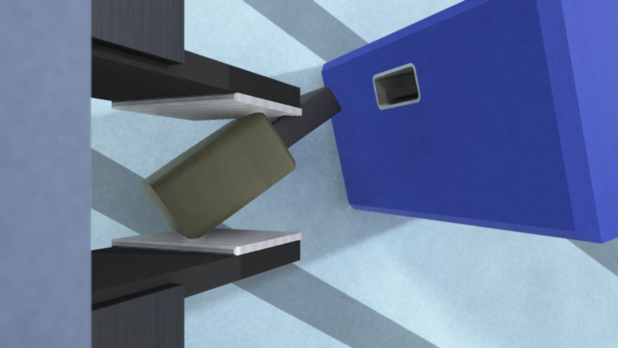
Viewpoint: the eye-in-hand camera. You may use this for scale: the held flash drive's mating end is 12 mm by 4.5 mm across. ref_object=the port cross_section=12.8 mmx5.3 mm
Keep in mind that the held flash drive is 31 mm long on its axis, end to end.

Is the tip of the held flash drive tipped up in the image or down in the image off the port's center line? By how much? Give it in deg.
up, 21°
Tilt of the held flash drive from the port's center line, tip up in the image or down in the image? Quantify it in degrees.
up, 21°
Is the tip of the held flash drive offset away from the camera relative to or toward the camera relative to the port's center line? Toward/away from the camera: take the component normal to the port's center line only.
away
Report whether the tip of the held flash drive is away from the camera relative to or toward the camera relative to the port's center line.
away
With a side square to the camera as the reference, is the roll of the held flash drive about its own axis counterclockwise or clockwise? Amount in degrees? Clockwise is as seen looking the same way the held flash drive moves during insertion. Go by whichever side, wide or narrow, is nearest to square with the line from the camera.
clockwise, 7°
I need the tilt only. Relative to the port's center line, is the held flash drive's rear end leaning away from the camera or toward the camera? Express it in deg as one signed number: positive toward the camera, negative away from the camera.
1
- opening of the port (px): (395, 87)
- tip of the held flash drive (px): (320, 101)
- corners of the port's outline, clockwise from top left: (373, 78), (413, 65), (419, 98), (379, 107)
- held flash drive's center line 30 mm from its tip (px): (168, 207)
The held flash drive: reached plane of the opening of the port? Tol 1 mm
no
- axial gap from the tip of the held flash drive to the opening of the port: 12.4 mm
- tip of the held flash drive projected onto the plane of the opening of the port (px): (384, 89)
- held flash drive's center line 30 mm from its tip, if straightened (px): (136, 138)
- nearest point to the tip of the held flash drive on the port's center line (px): (329, 101)
